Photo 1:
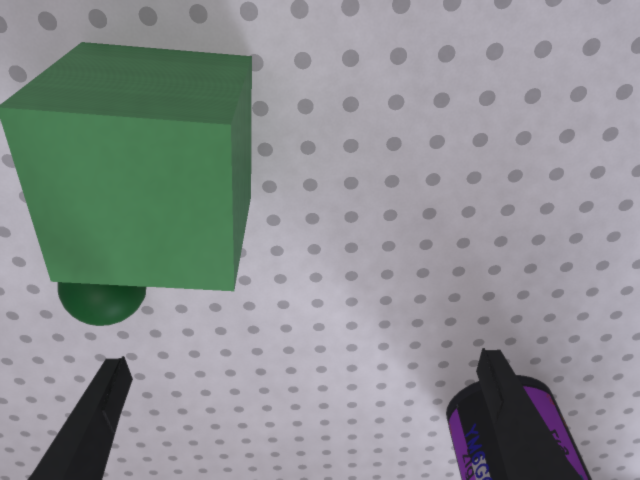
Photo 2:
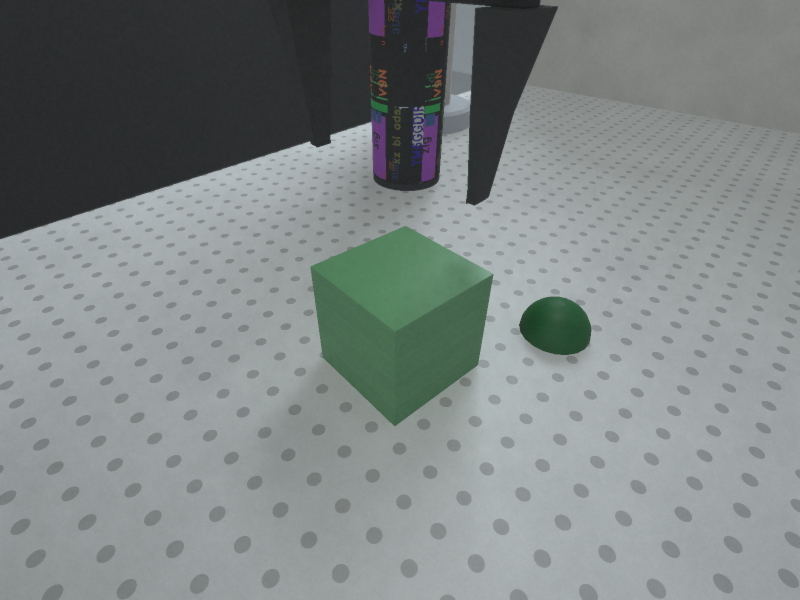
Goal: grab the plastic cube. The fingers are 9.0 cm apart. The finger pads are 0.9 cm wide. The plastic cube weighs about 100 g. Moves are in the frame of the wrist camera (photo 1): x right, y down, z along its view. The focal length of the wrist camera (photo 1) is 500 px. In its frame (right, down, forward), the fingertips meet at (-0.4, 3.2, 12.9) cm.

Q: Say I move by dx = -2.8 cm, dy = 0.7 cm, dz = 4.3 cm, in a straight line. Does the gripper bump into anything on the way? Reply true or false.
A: false

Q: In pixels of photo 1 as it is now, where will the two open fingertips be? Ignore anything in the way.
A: (96, 356) and (358, 350)

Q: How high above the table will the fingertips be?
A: 3.5 cm

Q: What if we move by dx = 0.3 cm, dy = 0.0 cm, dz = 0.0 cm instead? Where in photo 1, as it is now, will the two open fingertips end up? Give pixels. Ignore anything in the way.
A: (138, 367) and (488, 359)

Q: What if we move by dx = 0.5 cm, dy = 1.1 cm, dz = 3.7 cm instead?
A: (185, 370) and (456, 364)

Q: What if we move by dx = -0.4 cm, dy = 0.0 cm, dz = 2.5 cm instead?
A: (147, 345) and (441, 338)

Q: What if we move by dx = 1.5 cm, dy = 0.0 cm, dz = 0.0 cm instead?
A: (187, 367) and (536, 359)
